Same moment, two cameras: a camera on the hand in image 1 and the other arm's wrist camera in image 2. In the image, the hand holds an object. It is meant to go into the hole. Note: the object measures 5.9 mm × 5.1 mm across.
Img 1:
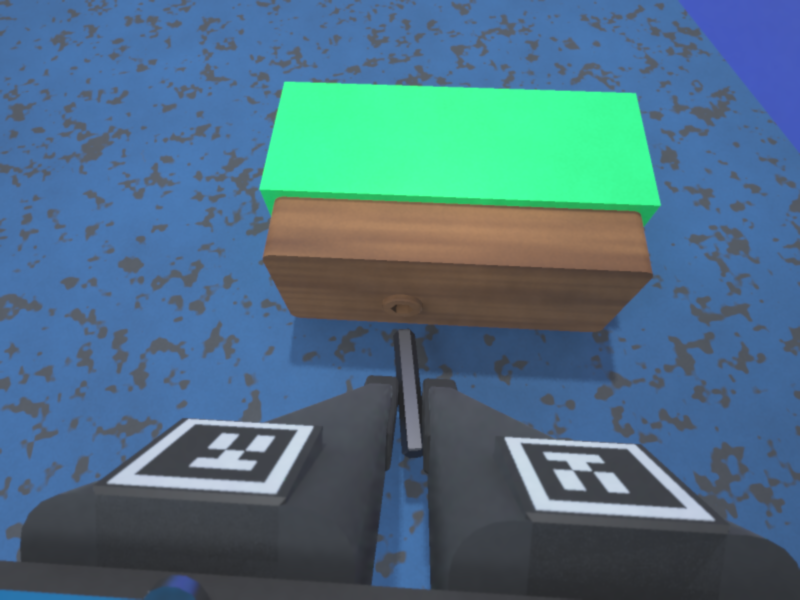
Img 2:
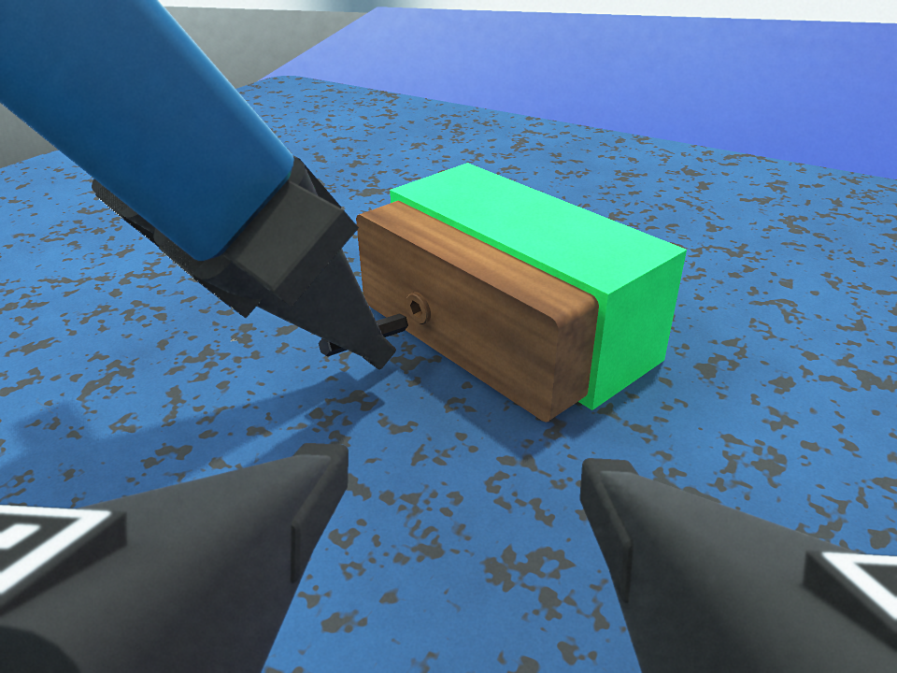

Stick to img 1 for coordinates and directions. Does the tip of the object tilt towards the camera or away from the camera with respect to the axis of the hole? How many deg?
Away, 14°

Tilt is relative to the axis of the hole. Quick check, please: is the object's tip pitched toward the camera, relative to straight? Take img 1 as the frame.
No

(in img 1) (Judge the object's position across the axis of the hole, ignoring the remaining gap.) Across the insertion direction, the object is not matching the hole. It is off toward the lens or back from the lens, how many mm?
Back from the lens, 1.7 mm.

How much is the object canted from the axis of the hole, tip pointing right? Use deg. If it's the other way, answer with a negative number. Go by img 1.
-7

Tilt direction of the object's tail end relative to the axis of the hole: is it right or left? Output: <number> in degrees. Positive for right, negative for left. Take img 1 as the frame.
+7

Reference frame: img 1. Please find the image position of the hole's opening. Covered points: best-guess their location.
[402, 309]

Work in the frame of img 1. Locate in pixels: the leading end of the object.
[403, 333]

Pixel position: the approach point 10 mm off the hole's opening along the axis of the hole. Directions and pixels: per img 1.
[399, 343]

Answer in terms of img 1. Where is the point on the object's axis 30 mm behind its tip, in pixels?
[413, 440]

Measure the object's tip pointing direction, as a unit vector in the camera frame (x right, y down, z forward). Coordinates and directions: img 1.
[-0.07, -0.77, 0.63]

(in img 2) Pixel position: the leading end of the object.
[402, 322]

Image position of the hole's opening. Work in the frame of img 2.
[416, 309]

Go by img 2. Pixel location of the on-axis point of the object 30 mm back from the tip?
[332, 344]

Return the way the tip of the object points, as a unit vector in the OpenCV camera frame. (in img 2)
[0.64, -0.24, 0.73]

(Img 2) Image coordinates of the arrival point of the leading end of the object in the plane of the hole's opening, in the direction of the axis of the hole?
[418, 314]

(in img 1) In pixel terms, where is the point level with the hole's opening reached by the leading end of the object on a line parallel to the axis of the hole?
[405, 311]

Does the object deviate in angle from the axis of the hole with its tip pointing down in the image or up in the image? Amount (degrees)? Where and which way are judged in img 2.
Down, 6°

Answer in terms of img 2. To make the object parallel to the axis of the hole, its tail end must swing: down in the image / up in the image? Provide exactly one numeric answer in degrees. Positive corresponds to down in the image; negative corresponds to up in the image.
+6
